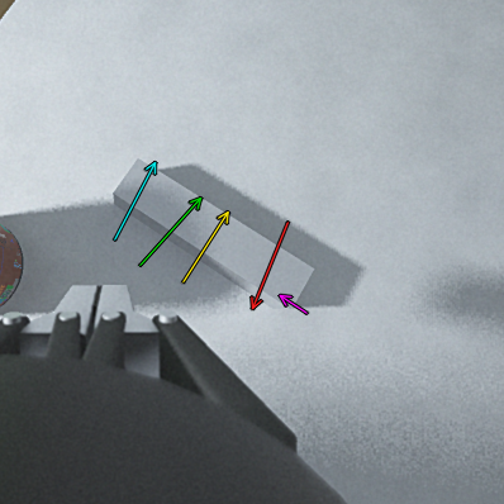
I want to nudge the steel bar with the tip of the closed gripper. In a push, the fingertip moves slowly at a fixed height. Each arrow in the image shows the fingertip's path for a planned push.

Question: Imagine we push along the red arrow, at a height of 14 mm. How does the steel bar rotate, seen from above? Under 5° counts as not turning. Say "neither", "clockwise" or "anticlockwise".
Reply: clockwise
